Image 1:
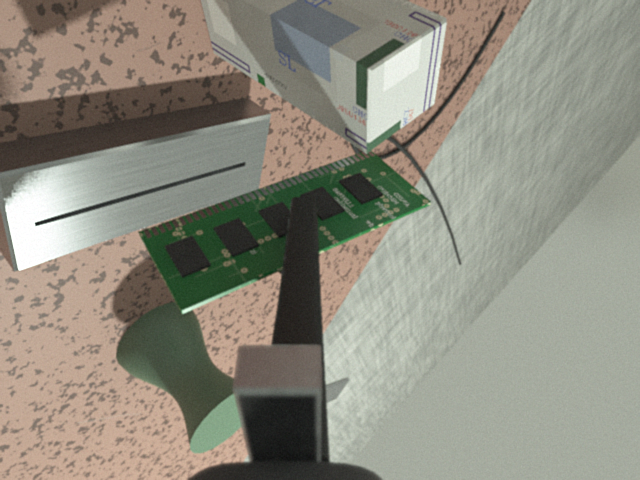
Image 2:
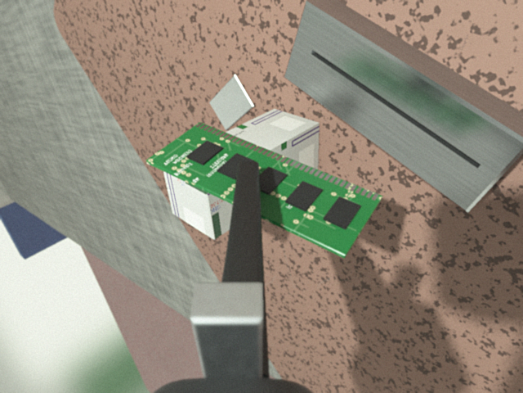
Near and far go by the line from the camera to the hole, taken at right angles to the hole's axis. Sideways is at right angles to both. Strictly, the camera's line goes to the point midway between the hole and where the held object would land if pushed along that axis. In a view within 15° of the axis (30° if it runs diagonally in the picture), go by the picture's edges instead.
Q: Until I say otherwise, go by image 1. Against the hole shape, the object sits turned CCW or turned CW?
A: CCW
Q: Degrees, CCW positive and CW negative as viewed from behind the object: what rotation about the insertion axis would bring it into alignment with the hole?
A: -11.7°
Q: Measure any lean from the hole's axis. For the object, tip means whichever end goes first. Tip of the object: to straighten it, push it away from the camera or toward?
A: Toward
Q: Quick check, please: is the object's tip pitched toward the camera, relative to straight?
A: No
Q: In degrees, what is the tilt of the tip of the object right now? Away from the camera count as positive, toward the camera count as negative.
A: +7.8°
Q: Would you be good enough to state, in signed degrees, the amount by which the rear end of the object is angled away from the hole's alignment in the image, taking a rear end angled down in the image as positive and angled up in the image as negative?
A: +8.4°
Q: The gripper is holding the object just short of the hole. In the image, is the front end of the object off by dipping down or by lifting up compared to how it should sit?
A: up
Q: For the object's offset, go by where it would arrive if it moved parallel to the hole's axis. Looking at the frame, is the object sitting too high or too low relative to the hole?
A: Too high
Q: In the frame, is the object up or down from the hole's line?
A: It's up from the line in the frame.
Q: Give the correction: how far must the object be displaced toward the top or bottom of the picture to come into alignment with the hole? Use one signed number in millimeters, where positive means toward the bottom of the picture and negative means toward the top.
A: +24.2 mm
